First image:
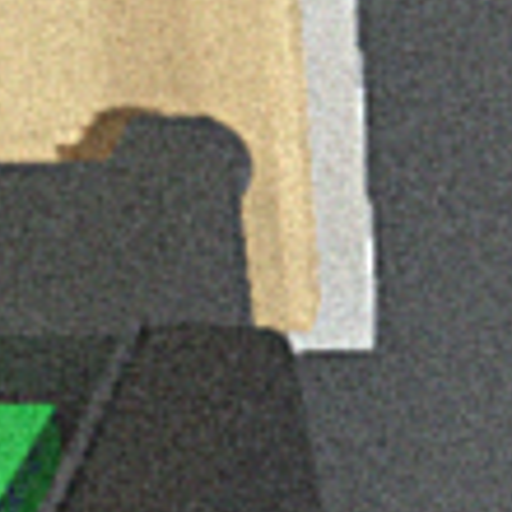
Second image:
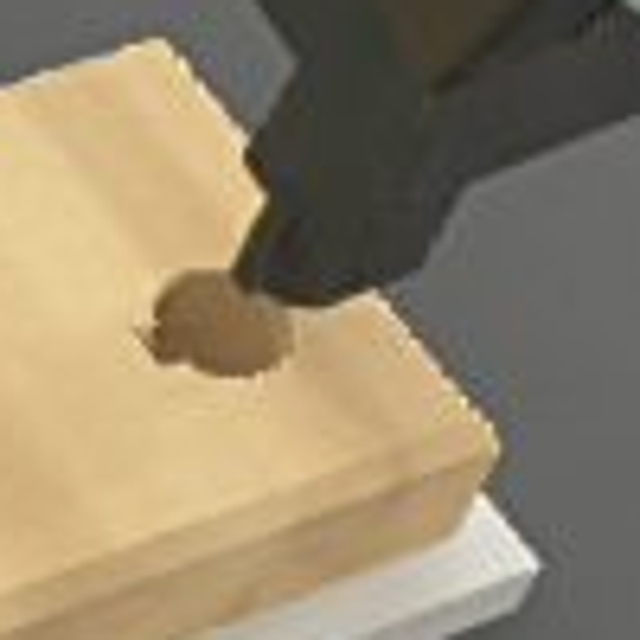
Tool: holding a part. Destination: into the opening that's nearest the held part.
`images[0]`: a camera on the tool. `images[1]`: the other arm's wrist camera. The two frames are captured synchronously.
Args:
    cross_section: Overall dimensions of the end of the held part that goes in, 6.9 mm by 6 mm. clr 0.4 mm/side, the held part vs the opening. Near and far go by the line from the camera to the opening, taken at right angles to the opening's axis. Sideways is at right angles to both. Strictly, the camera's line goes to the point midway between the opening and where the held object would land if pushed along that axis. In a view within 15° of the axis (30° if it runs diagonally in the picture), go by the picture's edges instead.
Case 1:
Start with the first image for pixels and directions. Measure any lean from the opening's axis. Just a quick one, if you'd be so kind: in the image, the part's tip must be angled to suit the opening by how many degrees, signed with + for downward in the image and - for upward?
+10°
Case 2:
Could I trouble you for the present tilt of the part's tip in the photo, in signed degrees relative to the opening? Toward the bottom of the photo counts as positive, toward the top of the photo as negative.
-10°
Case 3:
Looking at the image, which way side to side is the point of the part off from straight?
Right
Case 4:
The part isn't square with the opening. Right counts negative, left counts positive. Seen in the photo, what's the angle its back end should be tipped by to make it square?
-6°
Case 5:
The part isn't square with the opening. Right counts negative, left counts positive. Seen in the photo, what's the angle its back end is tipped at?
6°
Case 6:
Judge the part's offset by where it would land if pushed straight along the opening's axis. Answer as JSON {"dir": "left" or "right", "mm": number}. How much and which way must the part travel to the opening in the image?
{"dir": "left", "mm": 4}
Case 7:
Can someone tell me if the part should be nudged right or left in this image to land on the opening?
It should be nudged left.
